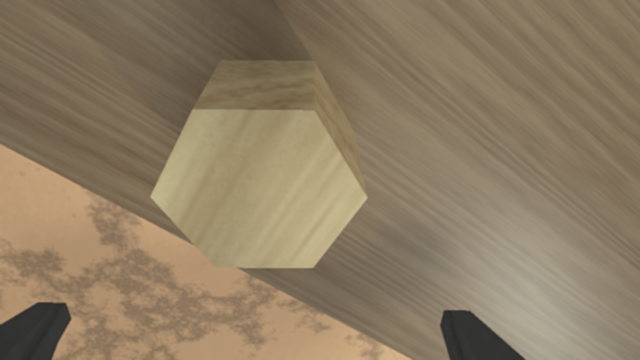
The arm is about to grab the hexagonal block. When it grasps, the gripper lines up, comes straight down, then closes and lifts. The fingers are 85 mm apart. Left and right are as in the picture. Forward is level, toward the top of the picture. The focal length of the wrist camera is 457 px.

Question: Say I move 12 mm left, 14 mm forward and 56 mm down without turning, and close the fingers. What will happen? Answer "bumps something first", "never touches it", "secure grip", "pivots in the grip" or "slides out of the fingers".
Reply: secure grip

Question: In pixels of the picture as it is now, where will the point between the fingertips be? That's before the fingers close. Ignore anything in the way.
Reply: (234, 147)

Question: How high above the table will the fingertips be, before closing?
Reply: 14 mm

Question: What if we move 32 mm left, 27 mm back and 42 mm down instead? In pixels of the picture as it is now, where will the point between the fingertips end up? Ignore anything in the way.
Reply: (182, 273)

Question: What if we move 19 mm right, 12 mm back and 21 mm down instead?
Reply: (336, 285)

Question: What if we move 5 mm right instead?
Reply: (279, 313)

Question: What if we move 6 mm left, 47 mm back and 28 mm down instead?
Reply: (260, 346)

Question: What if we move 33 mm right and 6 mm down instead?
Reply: (396, 292)
